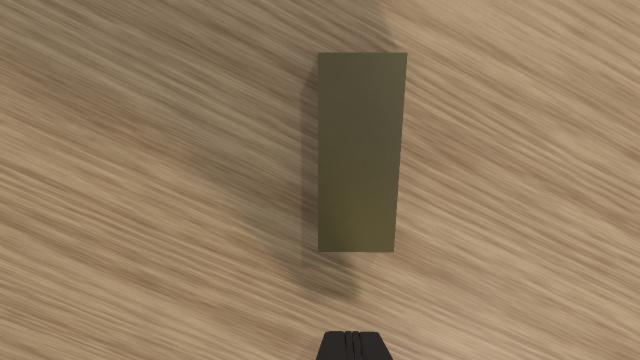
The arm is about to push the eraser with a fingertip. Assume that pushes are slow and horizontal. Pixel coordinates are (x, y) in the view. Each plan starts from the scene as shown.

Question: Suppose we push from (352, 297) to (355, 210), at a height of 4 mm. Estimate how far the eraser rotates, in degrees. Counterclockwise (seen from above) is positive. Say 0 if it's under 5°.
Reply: 0

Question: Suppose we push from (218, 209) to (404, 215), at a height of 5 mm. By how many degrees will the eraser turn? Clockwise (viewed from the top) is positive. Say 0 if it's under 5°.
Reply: -52

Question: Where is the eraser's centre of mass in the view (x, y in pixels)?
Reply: (357, 154)

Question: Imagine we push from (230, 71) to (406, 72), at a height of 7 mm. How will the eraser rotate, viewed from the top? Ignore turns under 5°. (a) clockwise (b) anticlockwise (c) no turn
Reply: a

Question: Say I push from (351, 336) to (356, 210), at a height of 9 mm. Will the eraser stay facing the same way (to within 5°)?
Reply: Yes.
